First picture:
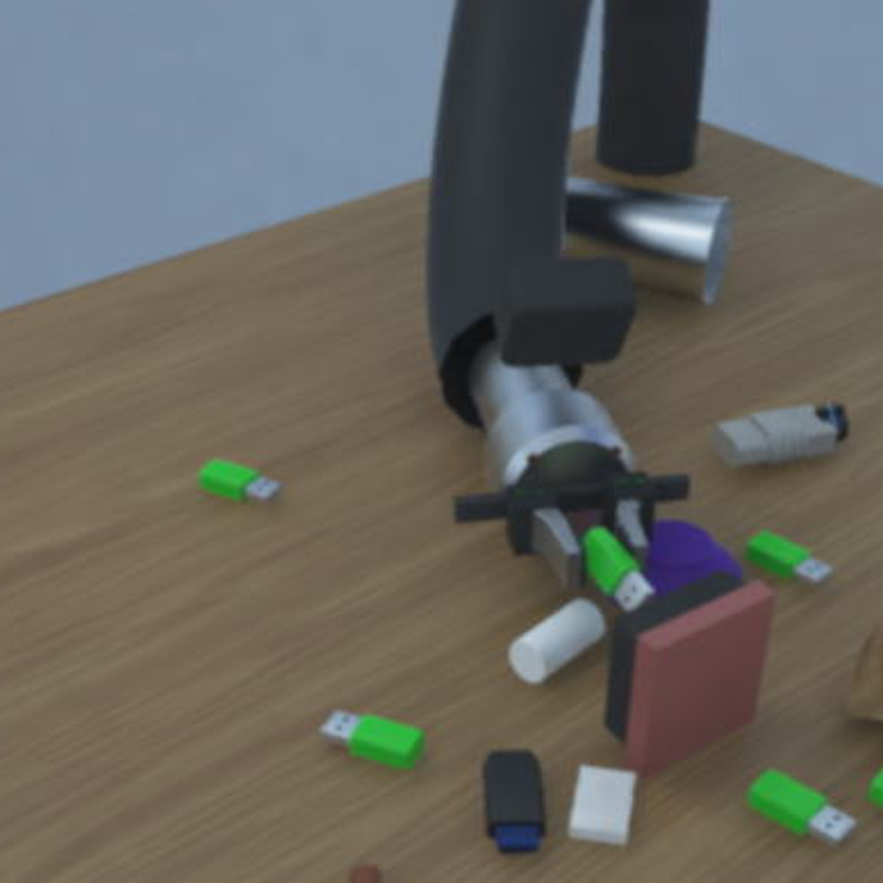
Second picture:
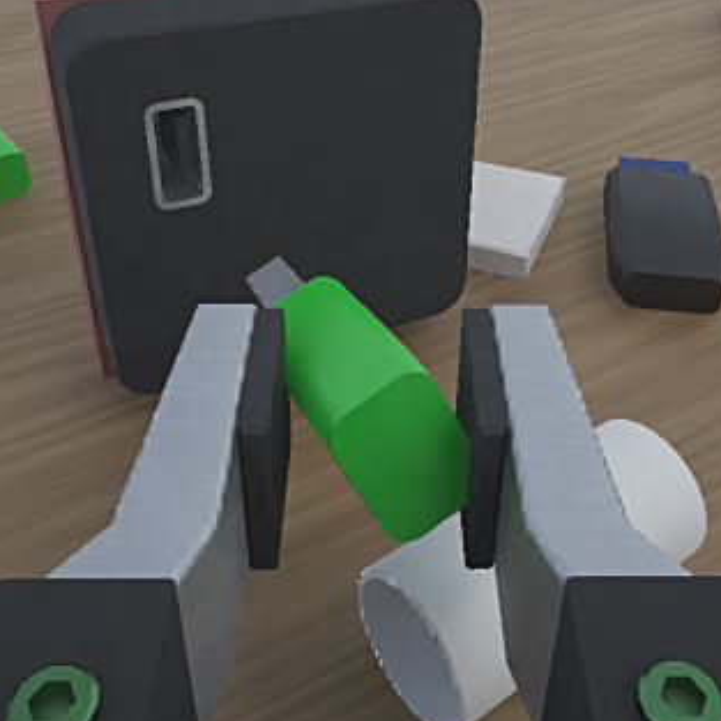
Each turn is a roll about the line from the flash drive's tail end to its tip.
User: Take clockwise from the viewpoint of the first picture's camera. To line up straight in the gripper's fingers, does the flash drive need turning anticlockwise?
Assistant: yes
